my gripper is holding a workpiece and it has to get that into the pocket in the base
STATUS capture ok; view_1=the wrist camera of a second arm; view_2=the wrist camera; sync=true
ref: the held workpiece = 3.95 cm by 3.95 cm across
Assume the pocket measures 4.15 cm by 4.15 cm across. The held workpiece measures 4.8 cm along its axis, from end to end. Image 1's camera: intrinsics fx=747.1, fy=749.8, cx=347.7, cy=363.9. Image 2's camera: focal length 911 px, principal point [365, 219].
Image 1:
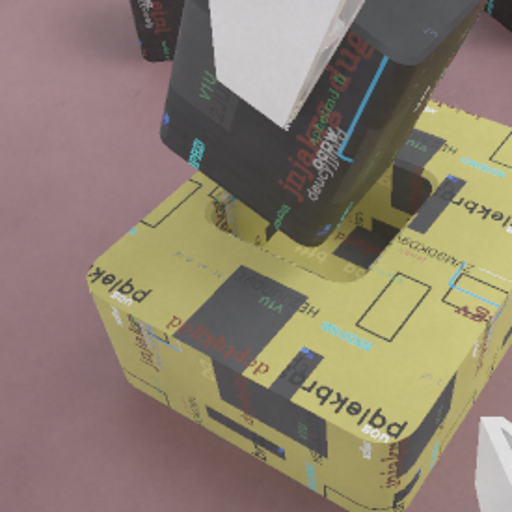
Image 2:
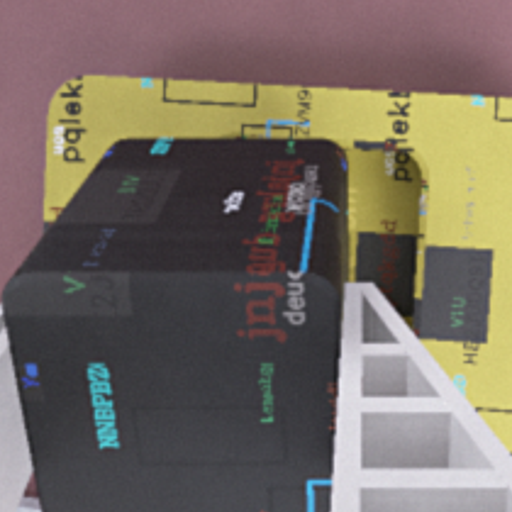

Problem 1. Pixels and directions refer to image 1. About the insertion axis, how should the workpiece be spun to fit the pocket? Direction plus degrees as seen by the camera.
CW 3°

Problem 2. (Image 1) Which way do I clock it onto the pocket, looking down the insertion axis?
Clockwise

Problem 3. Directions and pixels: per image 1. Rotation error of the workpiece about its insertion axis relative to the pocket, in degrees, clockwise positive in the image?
-3

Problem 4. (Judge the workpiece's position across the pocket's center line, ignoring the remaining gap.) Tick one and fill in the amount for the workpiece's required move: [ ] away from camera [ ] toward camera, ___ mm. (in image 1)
Away from camera, 7 mm

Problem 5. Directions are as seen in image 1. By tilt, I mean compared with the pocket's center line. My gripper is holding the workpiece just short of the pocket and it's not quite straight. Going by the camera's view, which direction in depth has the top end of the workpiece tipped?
Toward the camera

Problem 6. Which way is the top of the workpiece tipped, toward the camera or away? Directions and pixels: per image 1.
toward

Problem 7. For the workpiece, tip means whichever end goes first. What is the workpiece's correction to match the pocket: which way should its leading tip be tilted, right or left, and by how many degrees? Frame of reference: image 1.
Right, 20 degrees

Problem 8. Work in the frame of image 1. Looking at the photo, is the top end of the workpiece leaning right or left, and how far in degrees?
Right, 20°

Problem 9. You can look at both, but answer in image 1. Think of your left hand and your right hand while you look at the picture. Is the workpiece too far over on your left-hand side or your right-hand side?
It's too far over on the left-hand side.

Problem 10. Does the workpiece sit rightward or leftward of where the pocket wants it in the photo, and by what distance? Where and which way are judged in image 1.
Leftward, 8 mm

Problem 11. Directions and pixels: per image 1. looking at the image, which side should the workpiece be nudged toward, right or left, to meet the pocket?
right
